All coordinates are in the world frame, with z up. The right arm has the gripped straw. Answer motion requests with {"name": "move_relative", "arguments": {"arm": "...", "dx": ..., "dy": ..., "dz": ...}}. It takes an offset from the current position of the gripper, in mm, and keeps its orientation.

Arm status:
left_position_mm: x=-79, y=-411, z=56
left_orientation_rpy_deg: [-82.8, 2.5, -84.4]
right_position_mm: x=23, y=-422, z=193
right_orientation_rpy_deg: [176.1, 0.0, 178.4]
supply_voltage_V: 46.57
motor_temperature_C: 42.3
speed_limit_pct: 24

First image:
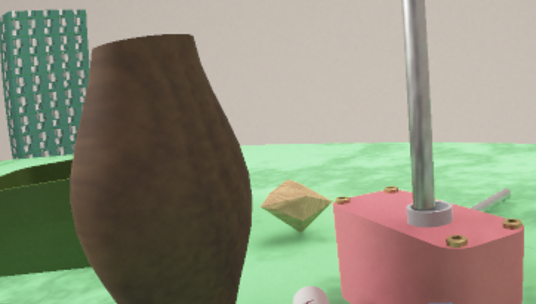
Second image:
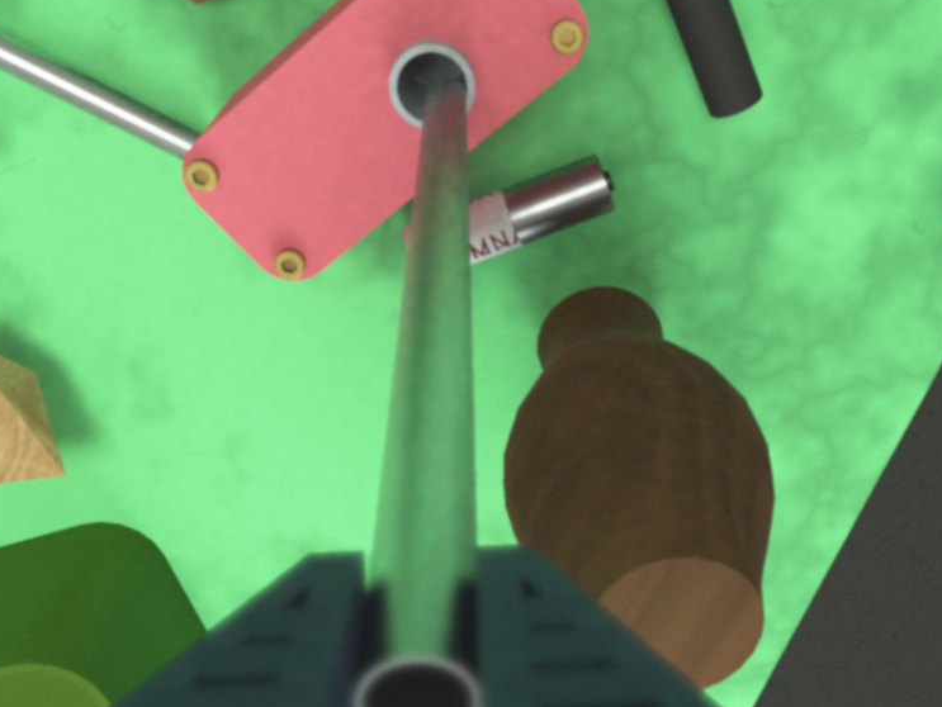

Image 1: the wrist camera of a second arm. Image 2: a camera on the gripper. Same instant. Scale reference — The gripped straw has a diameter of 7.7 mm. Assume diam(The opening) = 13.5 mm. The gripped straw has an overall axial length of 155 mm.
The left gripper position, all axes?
x=-79, y=-411, z=56
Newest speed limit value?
24%
